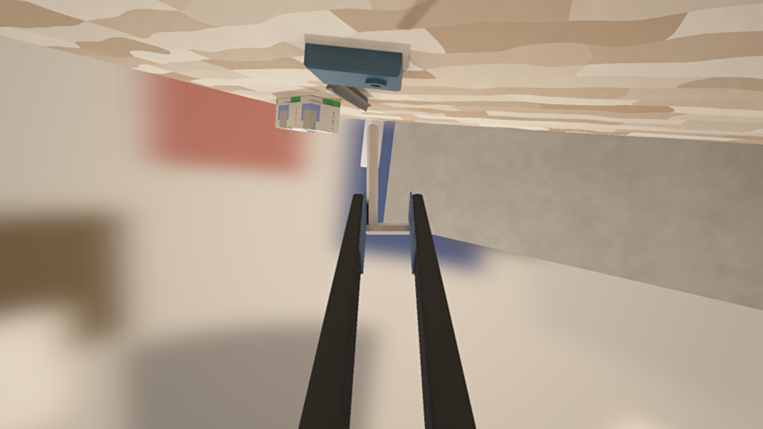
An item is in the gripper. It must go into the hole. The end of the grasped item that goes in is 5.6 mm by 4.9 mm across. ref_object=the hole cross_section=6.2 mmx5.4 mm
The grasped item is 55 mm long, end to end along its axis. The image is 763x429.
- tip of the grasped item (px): [372, 126]
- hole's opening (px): [375, 85]
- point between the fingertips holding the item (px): [387, 204]
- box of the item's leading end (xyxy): [367, 124, 378, 127]
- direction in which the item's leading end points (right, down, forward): [0.00, -0.99, 0.11]

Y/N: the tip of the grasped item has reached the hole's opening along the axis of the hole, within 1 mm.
no
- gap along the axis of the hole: 19.2 mm
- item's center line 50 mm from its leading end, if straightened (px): [362, 222]
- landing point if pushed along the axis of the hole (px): [377, 85]

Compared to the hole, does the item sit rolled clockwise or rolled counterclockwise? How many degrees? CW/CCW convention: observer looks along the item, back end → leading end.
Unclear from this view: somewhere between 24° clockwise and 17° counterclockwise. A closer look or another angle would help.

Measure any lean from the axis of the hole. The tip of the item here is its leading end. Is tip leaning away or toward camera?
away

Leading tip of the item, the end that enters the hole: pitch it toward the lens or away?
Toward the lens

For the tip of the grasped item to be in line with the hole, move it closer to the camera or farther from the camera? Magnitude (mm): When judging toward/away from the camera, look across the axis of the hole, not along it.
Hard to tell from this view: somewhere between 7.0 mm closer and 3.0 mm farther. I'd look again from closer, or from another side.

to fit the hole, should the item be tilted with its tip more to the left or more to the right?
right
